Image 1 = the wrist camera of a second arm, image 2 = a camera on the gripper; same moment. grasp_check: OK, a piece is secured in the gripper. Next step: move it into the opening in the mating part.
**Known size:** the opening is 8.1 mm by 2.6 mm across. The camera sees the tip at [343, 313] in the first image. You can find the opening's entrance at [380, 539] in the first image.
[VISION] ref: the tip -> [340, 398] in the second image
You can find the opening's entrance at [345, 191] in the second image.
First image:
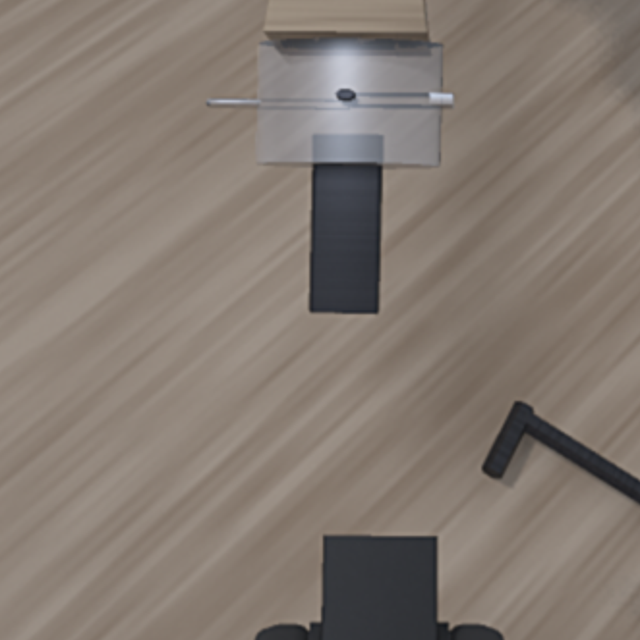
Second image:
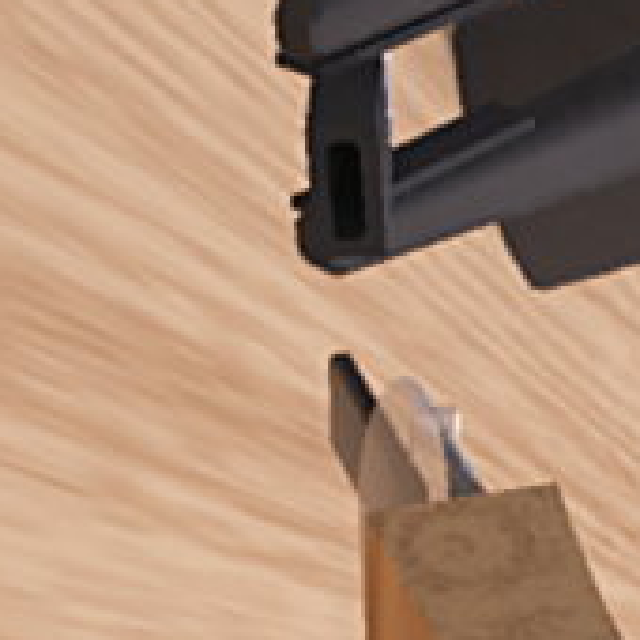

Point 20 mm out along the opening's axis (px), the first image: [382, 338]
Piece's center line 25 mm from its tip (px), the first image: [350, 62]
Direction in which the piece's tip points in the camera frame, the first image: [-0.02, 1.00, 0.02]
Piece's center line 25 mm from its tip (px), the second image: [451, 600]
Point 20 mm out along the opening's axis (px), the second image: [334, 327]
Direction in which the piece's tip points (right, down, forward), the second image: [-0.37, -0.41, 0.83]
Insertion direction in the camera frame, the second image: [-0.08, -0.46, 0.88]
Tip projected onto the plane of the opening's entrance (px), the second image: [352, 239]
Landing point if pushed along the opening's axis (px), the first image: [339, 538]
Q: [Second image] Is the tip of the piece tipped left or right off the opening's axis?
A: Left
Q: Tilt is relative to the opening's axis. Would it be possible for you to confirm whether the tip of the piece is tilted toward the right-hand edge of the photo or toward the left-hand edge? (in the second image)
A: It is tilted toward the left-hand edge.
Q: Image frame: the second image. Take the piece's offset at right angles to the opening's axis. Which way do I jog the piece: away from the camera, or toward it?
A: toward
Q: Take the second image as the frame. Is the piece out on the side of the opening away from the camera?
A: Yes
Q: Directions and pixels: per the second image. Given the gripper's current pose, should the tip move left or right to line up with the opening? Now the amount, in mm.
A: Left, 0.7 mm
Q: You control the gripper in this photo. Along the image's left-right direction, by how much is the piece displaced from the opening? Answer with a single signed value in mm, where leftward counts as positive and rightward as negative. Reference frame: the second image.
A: -0.7 mm
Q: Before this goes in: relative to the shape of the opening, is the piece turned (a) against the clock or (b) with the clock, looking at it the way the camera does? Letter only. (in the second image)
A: b
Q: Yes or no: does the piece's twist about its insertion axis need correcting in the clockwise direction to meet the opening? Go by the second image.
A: No
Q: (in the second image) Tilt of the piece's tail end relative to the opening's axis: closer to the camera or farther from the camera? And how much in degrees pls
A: Closer, 3 degrees
